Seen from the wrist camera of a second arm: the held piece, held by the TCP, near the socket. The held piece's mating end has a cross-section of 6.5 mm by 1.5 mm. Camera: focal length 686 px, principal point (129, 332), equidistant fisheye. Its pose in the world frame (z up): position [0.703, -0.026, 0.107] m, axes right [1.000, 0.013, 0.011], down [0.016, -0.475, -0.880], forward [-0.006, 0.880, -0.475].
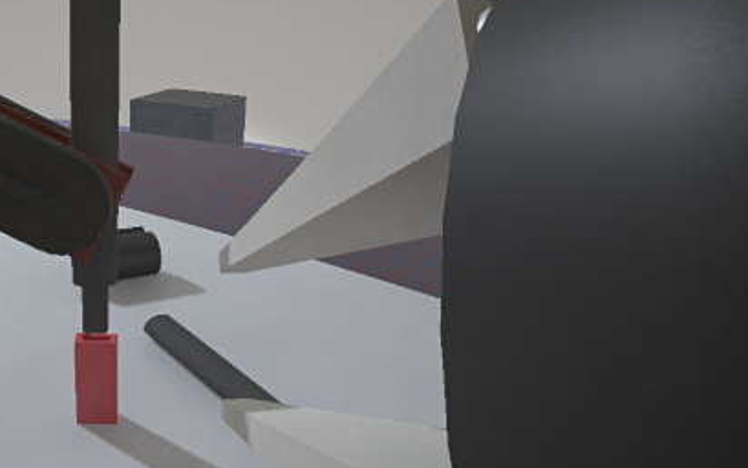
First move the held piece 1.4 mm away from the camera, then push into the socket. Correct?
No. Tilt the held piece's top 3° towards the camera, pivoting on its tip. Twist it 7° clockwise, as seen from its top. Then make that move, and slide it straight in.
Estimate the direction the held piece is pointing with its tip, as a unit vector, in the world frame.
[0.00, -0.05, -1.00]
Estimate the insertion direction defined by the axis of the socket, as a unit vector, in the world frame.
[0.00, 0.00, -1.00]
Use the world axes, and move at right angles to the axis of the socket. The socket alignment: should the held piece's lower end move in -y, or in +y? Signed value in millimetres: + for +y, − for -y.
+1.4
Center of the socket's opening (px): (96, 338)
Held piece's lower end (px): (95, 332)
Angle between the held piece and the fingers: 65°
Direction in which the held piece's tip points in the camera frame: [-0.01, 0.90, 0.43]
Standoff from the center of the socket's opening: 2.3 mm
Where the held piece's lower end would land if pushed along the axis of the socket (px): (95, 340)
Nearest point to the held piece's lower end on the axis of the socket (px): (95, 329)
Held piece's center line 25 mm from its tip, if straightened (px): (94, 236)
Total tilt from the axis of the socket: 3°
